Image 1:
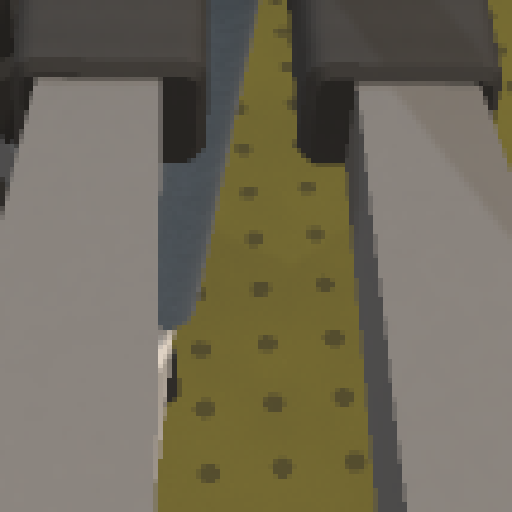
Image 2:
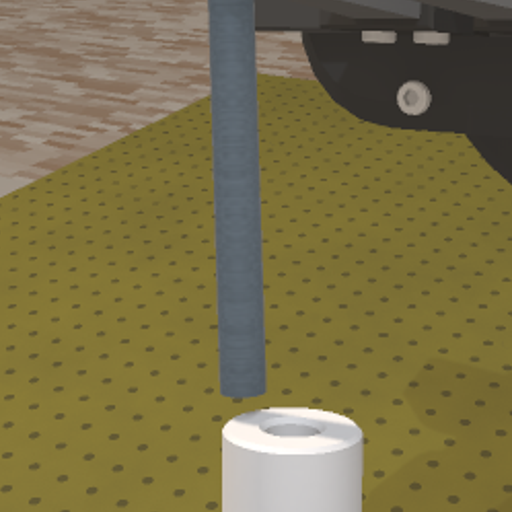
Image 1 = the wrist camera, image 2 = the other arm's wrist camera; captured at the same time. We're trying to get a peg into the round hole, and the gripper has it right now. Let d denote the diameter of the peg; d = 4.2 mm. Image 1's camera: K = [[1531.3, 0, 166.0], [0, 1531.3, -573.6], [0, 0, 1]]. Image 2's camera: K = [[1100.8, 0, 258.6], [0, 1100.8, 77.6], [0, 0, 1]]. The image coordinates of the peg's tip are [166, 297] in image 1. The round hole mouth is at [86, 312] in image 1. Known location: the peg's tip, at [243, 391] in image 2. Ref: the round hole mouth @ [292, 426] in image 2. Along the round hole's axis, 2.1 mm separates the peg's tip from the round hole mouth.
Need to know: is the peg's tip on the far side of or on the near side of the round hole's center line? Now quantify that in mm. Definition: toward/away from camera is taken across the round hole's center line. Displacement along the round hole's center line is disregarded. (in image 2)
Far side, 3.1 mm
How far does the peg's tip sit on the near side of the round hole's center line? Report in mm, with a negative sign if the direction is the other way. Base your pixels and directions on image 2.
-3.1
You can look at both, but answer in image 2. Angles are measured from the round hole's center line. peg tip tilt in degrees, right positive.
2
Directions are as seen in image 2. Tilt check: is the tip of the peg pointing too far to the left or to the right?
right
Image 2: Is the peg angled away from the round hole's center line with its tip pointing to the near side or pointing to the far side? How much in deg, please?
Near side, 1°
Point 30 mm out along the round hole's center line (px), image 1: [102, 35]
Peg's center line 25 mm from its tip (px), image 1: [209, 66]
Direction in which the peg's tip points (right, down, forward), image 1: [-0.10, 0.84, 0.53]
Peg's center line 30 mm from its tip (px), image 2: [232, 54]
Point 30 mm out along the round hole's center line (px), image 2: [295, 78]
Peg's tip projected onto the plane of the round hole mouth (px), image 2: [243, 415]
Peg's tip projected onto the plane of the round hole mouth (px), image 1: [164, 313]
